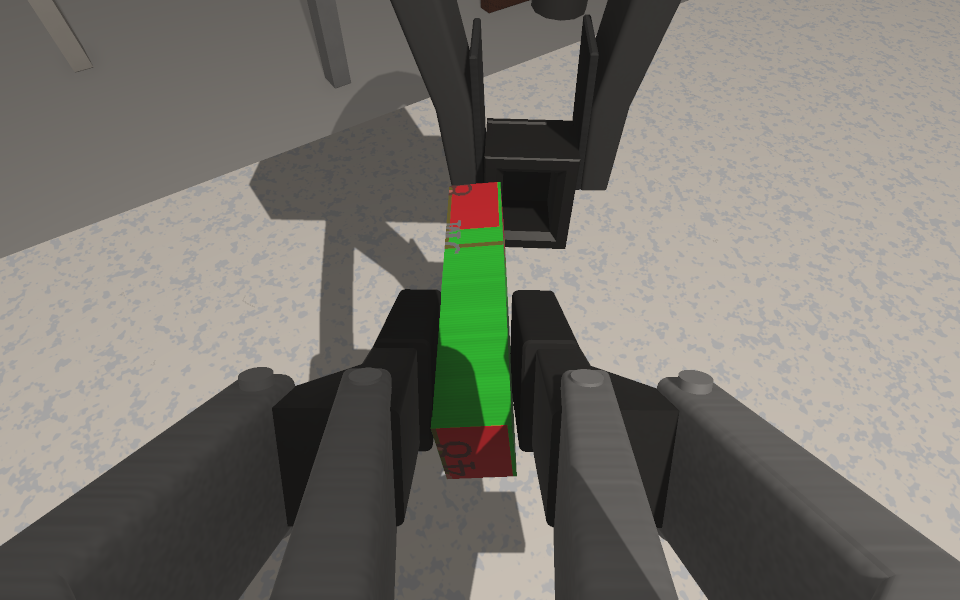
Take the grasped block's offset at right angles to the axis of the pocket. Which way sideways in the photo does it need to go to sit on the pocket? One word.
right
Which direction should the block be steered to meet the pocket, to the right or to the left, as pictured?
It should be steered to the right.
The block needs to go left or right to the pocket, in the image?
Right
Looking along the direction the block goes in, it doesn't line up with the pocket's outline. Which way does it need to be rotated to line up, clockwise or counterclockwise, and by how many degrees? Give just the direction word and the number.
clockwise 6
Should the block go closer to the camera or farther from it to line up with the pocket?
Closer
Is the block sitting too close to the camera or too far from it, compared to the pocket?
Too far
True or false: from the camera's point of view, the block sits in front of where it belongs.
False
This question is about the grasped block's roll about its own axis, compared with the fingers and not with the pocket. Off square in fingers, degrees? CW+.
-6°
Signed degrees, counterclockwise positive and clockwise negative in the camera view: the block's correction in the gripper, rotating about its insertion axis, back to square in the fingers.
-6°
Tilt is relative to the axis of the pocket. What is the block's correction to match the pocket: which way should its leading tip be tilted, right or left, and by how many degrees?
Right, 2 degrees
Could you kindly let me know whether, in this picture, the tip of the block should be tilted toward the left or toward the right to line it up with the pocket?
The tip should be tilted toward the right.
